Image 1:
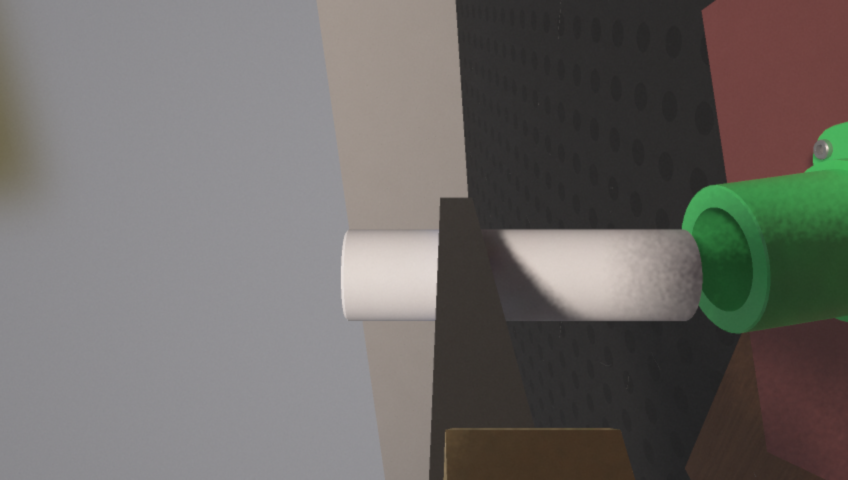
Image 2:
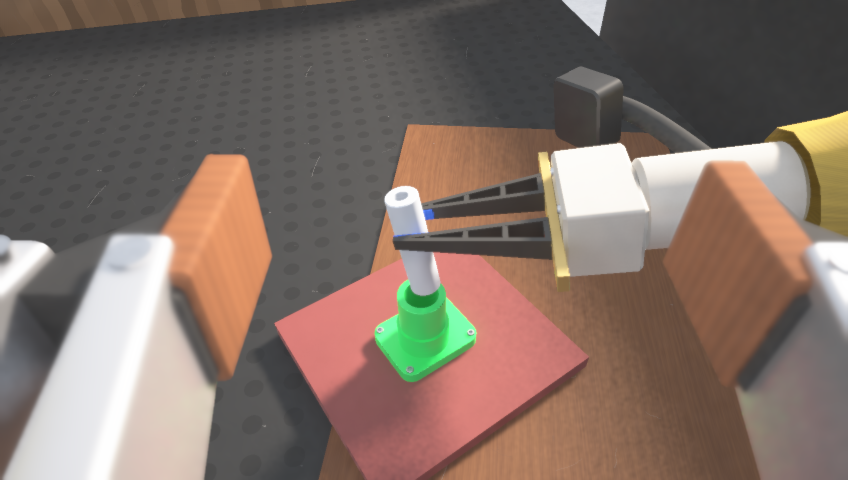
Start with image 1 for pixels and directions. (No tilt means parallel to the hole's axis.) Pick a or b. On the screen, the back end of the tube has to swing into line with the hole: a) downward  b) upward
a

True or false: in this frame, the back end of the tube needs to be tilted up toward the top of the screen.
False

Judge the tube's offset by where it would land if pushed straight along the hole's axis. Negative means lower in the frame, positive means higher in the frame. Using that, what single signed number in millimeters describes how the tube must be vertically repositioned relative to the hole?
+2.1 mm

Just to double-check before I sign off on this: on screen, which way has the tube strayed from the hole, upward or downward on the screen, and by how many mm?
Downward, 2.1 mm

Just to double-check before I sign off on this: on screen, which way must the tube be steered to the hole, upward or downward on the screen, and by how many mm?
Upward, 2.1 mm

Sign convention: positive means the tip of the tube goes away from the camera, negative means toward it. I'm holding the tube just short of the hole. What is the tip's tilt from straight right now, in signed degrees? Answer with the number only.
-5

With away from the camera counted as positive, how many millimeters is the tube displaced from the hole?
-2.3 mm
